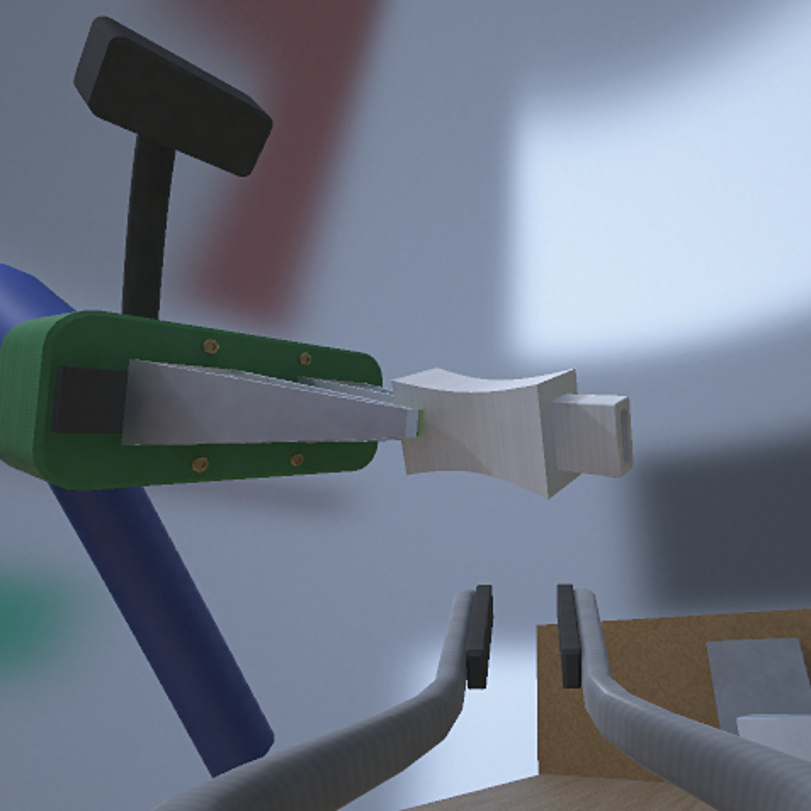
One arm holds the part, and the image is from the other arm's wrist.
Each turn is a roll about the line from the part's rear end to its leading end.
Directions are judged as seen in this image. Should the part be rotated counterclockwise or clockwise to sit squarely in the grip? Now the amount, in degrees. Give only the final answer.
clockwise, 17°
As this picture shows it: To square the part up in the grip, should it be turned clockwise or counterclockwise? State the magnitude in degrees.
clockwise, 17°
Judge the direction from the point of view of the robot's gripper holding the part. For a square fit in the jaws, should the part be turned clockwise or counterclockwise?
counterclockwise
